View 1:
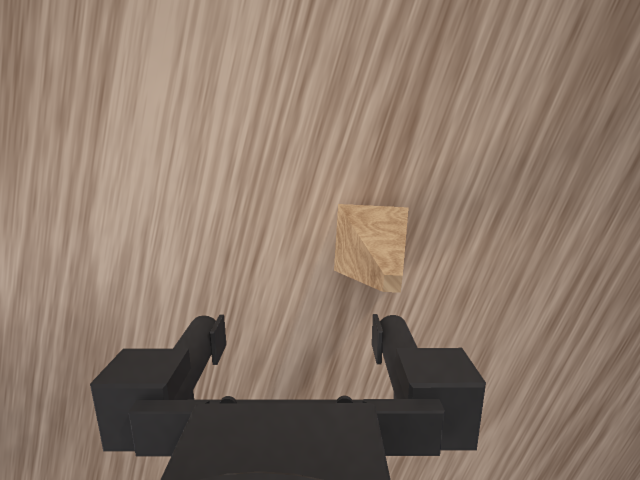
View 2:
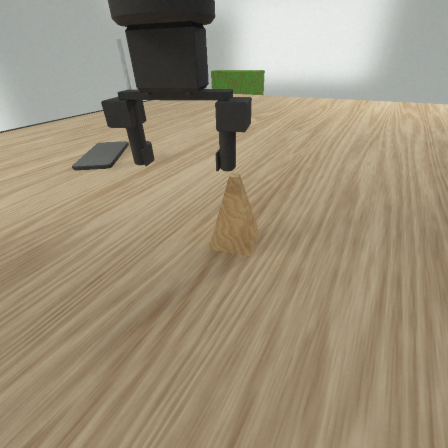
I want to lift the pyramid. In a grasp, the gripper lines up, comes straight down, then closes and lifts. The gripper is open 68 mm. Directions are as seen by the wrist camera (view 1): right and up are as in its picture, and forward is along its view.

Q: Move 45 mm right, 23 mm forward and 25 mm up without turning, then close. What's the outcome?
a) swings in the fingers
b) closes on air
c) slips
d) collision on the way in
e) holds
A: e

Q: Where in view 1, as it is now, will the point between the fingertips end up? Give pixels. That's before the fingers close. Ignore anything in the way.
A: (387, 271)

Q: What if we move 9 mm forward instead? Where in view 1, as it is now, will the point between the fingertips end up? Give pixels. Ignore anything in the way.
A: (300, 324)

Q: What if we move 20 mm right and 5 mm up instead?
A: (341, 318)
